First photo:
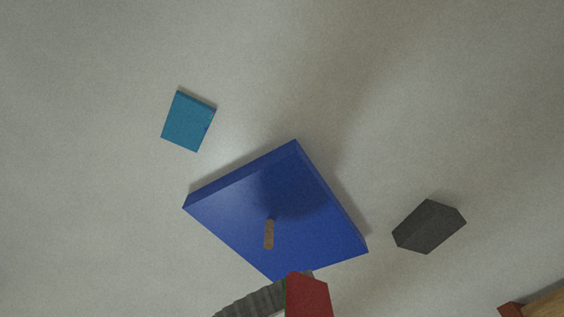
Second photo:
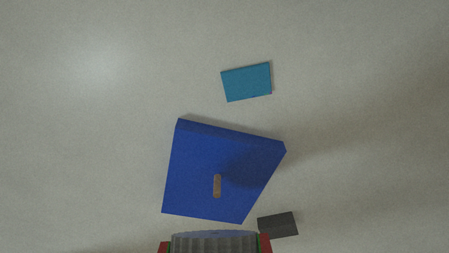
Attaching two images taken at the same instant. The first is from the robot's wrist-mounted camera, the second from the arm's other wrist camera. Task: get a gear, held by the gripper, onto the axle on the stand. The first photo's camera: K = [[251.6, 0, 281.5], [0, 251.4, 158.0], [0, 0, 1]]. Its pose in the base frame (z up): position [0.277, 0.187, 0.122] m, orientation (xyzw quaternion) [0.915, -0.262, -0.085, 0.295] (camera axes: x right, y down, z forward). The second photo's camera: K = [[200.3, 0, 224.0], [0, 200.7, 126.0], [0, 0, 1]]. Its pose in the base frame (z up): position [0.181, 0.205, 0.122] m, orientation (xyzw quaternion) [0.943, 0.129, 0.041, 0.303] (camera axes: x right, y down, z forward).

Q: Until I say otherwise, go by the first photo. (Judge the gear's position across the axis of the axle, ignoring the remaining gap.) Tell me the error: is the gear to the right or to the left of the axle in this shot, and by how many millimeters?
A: To the left, 0.9 millimeters
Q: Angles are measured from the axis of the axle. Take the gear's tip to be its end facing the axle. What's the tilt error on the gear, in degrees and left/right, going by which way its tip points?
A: 25° left
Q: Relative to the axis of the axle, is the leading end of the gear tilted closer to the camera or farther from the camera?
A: Closer
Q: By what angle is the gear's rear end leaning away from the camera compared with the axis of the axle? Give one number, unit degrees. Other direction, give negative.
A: 20
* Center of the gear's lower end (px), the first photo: (263, 293)
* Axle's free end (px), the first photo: (268, 246)
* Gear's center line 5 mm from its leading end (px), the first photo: (267, 305)
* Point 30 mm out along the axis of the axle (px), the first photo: (265, 304)
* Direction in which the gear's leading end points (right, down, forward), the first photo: [-0.40, -0.77, 0.50]
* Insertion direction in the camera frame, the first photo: [0.00, -0.58, 0.81]
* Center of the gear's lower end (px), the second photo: (214, 233)
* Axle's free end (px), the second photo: (216, 195)
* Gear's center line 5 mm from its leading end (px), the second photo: (215, 243)
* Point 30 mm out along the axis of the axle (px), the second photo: (215, 242)
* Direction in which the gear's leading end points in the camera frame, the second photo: [-0.02, -0.92, 0.39]
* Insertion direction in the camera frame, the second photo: [0.00, -0.58, 0.81]
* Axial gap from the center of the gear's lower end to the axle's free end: 25.4 mm
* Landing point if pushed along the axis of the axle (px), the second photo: (216, 194)
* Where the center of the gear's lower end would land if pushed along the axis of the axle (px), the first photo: (266, 246)
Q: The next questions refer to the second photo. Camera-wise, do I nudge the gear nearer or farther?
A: farther
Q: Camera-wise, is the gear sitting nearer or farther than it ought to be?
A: nearer
